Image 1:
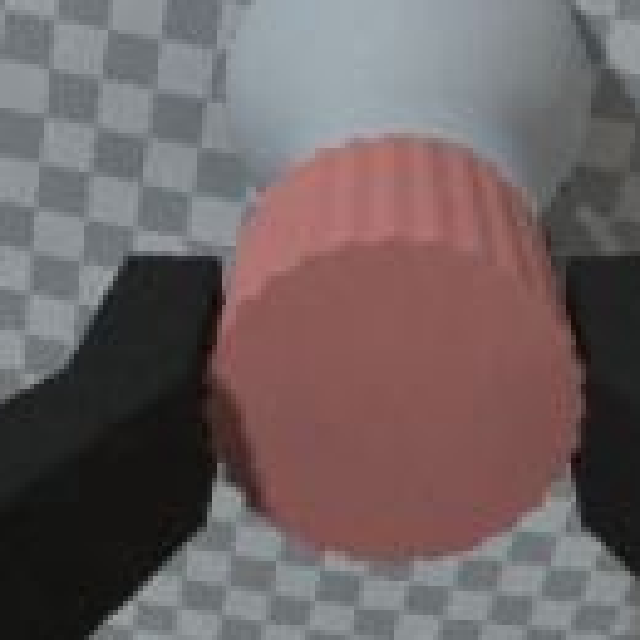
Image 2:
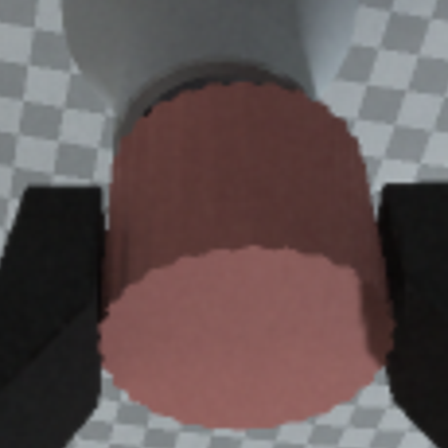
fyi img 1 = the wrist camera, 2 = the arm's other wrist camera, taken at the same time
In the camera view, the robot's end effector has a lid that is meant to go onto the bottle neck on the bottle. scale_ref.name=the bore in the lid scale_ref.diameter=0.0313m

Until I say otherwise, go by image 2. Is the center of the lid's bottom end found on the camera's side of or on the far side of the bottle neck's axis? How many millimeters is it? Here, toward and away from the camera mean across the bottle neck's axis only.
Far side, 0.3 mm
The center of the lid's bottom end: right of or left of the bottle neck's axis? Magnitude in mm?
Right, 2.3 mm
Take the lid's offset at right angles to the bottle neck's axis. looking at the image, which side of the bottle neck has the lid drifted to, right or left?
right
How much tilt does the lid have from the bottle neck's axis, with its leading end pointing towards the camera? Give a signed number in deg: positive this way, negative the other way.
+6.3
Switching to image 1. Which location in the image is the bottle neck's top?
(411, 250)
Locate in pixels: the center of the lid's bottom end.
(391, 282)
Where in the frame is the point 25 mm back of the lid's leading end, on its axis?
(394, 390)
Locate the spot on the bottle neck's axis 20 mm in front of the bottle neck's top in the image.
(413, 344)
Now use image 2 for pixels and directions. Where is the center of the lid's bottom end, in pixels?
(238, 182)
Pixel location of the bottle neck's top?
(219, 150)
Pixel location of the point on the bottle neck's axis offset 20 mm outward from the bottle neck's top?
(225, 238)
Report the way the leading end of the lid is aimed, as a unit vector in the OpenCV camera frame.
[0.01, -0.53, 0.85]
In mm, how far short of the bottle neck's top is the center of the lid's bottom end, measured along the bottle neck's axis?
7.6 mm
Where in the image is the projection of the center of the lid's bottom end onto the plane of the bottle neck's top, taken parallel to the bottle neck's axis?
(235, 151)
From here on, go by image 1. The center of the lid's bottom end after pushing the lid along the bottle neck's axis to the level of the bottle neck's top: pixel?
(391, 249)
